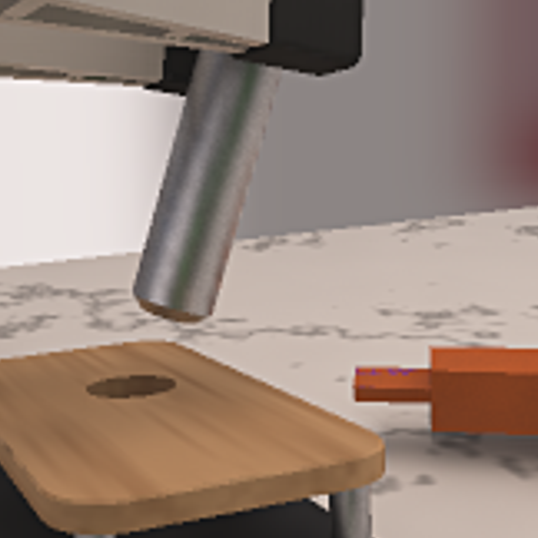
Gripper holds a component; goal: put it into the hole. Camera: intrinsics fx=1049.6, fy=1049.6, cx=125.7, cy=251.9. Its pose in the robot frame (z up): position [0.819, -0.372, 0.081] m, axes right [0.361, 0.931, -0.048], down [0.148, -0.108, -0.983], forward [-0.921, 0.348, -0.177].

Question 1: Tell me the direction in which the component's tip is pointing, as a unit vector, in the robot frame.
[-0.04, -0.32, -0.95]
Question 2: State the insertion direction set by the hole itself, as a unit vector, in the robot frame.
[0.07, 0.00, -1.00]
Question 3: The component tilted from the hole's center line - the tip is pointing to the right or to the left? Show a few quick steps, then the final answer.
Tip at (168, 315)
30 mm back along its center line: (222, 124)
If it were straight, that would be at (155, 117)
The difference has a component of 66.9 px to the right
At about 6.68 px/mm, that's 66.9 / 6.68 = 10.0 mm
Its rear end leans asin(10.0 / 30) = 19° that way, so its tip points to the left
Final answer: left
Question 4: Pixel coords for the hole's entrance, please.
(131, 386)
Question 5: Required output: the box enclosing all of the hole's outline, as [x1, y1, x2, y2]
[86, 375, 176, 397]
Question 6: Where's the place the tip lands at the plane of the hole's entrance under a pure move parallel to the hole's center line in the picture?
(173, 389)
